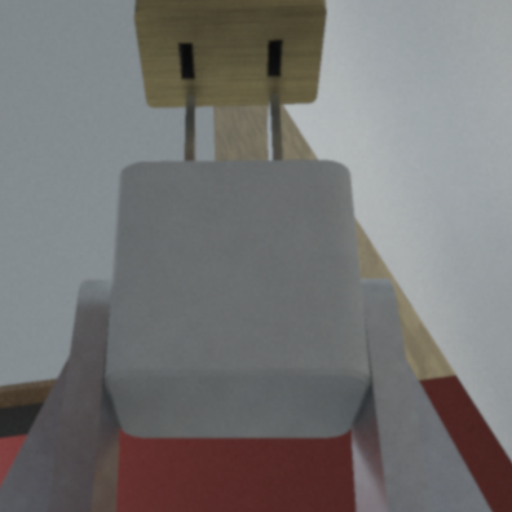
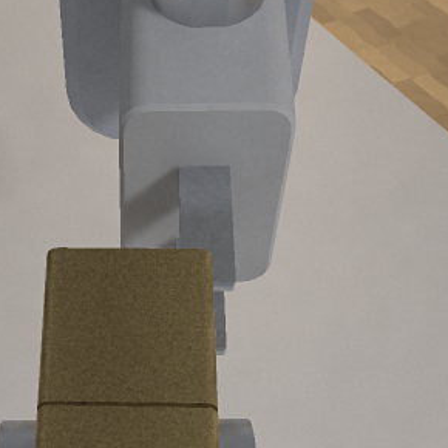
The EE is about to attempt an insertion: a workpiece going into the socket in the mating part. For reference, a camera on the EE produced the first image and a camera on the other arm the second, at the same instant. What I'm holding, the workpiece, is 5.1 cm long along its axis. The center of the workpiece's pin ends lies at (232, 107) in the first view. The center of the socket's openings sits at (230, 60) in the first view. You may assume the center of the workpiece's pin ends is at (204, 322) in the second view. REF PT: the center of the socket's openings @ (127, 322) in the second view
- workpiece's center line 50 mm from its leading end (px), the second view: (195, 45)
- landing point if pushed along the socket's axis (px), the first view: (232, 106)
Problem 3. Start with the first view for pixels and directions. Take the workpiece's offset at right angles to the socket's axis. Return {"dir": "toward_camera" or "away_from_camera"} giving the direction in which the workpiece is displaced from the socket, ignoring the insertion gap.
{"dir": "away_from_camera"}
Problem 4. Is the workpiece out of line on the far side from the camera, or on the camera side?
On the far side from the camera, 9.3 mm.
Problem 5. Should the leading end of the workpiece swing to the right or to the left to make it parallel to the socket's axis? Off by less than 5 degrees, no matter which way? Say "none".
none
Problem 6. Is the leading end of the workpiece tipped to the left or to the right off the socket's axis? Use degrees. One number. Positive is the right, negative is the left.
0.0
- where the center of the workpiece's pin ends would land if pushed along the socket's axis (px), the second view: (204, 323)
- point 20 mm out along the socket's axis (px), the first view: (231, 169)
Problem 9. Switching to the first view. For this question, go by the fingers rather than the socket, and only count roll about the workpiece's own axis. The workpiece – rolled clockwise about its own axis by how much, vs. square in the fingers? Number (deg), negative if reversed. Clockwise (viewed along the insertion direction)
0.0
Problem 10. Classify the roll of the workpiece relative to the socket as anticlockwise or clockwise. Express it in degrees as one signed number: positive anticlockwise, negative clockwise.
-1.2
